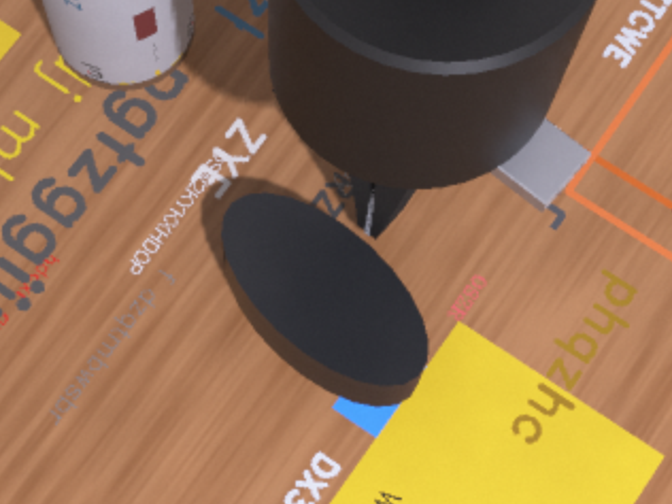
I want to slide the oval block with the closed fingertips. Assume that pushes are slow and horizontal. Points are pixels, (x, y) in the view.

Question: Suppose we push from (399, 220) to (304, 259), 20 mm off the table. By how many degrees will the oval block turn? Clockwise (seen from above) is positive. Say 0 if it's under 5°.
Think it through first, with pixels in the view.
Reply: In the view, it goes mostly left.
The center of mass is at (322, 301). Projected to the push's height, it's at (323, 294).
The push's line passes above the center of mass.
Pushing left, above the center of mass, turns it counterclockwise.
Answer: -26
